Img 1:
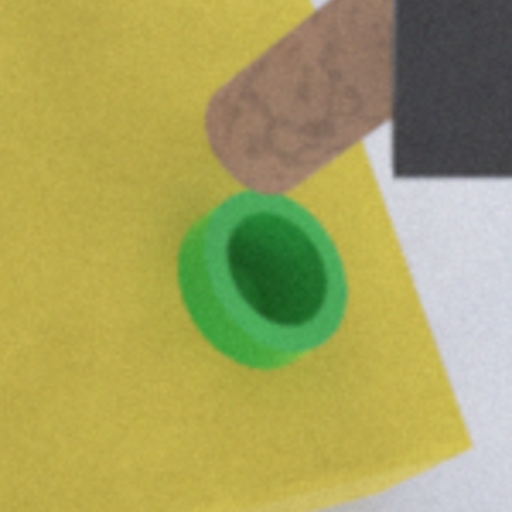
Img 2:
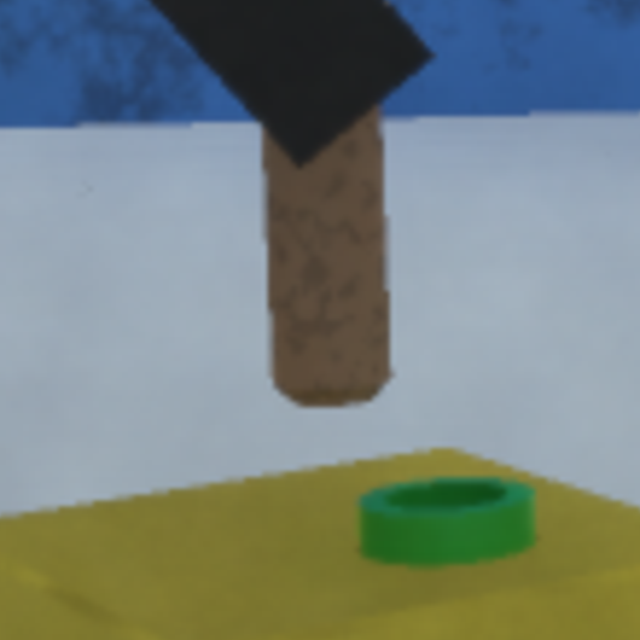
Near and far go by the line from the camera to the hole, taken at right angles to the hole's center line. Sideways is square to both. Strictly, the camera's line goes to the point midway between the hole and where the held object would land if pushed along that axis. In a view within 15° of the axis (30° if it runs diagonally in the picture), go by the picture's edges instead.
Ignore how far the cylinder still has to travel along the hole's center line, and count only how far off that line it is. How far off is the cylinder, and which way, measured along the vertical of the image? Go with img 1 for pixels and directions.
9 mm toward the top

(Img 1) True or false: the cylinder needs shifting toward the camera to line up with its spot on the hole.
False

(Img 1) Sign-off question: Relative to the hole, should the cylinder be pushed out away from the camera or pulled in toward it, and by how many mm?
Out away from the camera, 2 mm
